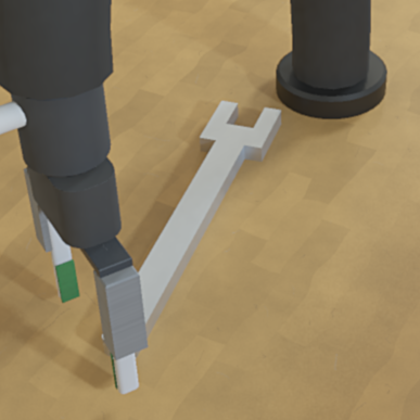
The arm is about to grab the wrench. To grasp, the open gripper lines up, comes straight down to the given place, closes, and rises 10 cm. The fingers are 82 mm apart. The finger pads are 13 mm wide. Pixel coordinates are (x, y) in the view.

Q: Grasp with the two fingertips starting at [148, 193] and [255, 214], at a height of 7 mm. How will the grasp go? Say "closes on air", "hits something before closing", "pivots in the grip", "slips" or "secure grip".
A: secure grip
